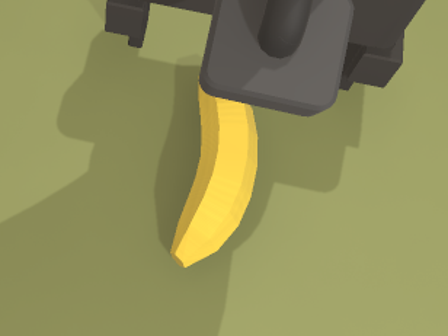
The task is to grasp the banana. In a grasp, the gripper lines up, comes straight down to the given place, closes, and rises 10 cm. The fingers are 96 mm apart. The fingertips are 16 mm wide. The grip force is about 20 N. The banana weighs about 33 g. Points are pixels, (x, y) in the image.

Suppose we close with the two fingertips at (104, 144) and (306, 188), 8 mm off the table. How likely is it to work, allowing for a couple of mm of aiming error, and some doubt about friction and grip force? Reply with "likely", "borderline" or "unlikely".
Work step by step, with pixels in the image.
Way in: clear.
The fingers overlap it by 15 mm from their tips.
Width at the pads: 26 mm
Once gripped, the pads press on it head-on.
Weight: about 33 g
Center of mass: (220, 161), 4 mm horizontally from the middle of where it's gripped
The pads can hold that.
Answer: likely
